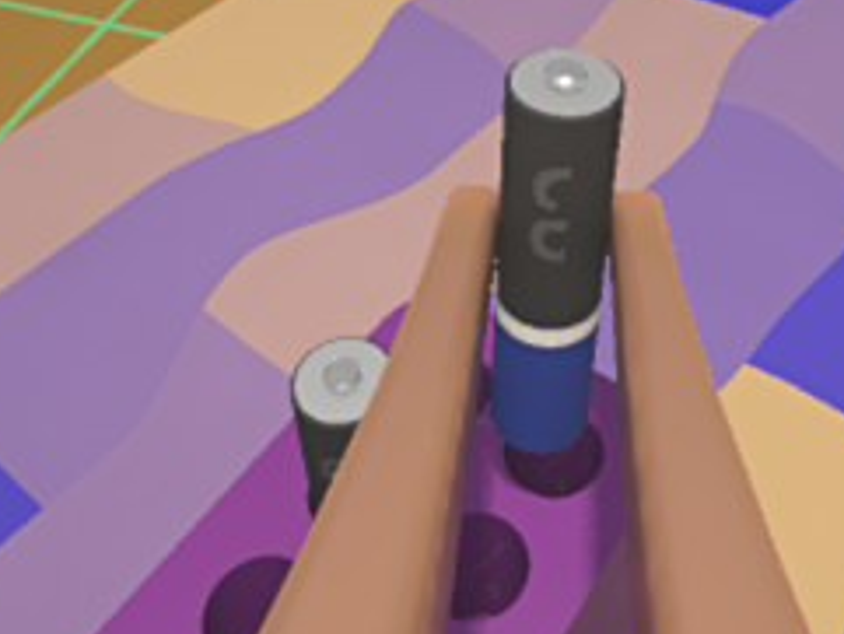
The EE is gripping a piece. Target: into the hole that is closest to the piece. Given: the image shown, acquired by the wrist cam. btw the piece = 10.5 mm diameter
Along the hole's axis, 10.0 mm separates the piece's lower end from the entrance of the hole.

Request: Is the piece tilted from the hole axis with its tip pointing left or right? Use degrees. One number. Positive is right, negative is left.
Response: -2

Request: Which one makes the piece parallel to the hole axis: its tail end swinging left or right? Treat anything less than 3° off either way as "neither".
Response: neither

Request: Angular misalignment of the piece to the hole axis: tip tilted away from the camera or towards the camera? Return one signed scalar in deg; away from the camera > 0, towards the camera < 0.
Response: -5

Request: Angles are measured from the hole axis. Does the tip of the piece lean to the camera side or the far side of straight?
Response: It leans to the camera side, by 5°.

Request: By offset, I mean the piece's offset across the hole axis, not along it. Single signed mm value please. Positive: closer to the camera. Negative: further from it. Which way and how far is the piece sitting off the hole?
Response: 1.7

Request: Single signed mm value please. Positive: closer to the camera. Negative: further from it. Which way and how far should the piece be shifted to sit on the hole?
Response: -1.7

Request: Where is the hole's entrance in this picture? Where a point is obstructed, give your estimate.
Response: (553, 450)

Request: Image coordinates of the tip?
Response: (539, 412)

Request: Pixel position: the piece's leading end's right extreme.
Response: (586, 415)

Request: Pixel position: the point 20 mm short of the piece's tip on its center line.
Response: (549, 279)

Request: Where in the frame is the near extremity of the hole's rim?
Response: (552, 498)

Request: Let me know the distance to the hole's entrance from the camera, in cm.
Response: 13.8 cm

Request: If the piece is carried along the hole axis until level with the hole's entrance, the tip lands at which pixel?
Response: (537, 463)

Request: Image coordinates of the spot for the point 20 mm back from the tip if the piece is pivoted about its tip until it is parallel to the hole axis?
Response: (542, 292)

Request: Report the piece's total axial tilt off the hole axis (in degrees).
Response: 5°
